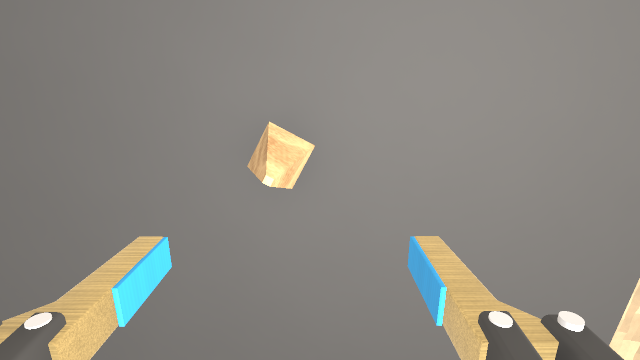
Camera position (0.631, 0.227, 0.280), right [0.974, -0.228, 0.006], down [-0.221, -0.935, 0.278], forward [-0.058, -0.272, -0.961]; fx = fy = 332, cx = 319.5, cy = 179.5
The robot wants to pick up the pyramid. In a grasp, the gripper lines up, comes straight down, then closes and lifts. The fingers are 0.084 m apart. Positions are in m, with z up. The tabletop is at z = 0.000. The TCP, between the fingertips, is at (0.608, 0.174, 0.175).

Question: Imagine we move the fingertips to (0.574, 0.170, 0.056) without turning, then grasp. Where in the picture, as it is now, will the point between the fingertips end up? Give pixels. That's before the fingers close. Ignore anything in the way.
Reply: (257, 185)

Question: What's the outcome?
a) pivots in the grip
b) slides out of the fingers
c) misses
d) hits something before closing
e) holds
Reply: b
